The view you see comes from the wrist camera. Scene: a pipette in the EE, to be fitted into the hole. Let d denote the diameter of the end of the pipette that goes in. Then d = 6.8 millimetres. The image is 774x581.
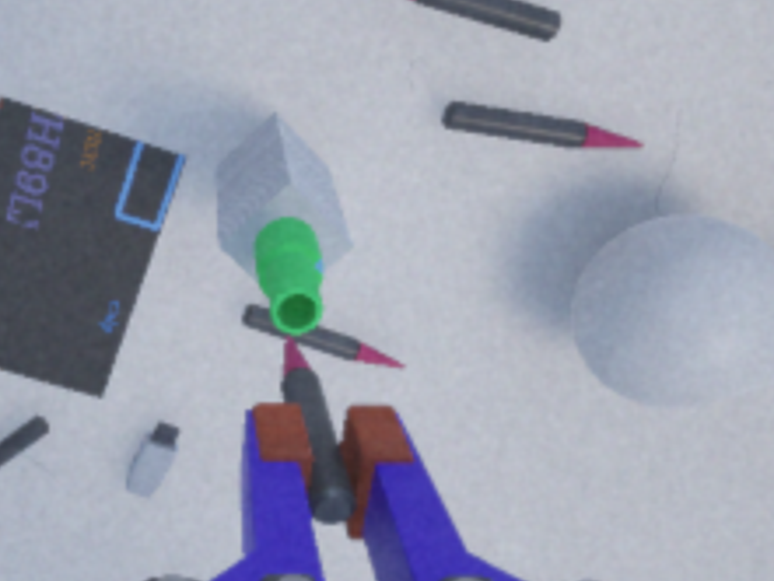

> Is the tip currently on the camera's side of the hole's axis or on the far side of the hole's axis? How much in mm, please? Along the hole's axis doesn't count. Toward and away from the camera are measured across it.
Far side, 1.4 mm
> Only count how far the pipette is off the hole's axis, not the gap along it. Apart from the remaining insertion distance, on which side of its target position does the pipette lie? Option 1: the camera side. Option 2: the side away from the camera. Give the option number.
2
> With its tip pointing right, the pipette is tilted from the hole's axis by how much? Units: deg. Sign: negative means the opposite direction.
-3
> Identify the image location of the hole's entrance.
(297, 311)
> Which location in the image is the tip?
(288, 338)
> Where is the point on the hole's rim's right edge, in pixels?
(317, 308)
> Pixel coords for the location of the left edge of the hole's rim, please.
(277, 315)
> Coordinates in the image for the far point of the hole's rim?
(299, 328)
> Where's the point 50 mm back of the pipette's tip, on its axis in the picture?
(329, 496)
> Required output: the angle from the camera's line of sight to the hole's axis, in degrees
29°
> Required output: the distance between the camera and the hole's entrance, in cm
19.8 cm
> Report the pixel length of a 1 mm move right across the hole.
5.0
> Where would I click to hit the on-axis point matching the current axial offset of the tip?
(300, 329)
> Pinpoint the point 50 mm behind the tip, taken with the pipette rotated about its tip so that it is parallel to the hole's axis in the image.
(312, 497)
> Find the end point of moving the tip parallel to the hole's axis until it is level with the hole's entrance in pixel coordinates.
(285, 320)
